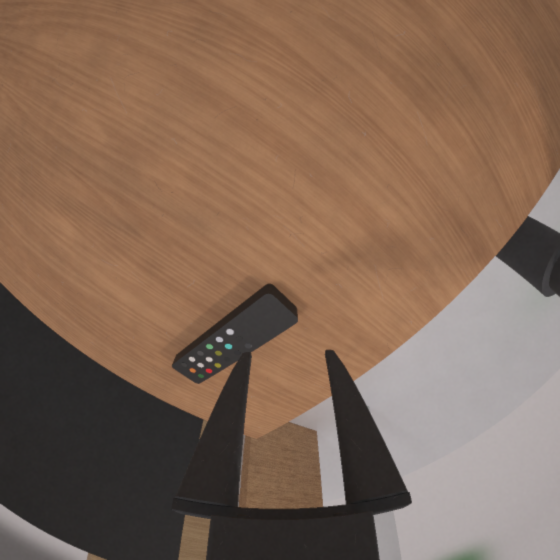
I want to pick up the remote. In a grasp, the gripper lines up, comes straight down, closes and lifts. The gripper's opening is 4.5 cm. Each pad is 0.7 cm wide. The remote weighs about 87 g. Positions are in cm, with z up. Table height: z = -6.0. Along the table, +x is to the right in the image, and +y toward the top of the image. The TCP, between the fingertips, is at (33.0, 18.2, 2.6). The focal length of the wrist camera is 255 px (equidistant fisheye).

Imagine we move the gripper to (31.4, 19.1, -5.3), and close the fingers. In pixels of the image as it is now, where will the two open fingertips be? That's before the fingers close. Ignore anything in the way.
(240, 278) and (293, 276)

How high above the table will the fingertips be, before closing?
0.7 cm

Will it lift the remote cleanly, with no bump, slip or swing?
No

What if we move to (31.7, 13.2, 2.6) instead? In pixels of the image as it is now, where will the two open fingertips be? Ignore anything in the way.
(238, 398) and (298, 397)

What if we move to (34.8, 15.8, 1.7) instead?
(279, 367) and (342, 364)

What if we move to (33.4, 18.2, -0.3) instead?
(260, 324) and (324, 322)

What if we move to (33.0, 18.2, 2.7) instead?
(251, 356) and (325, 353)
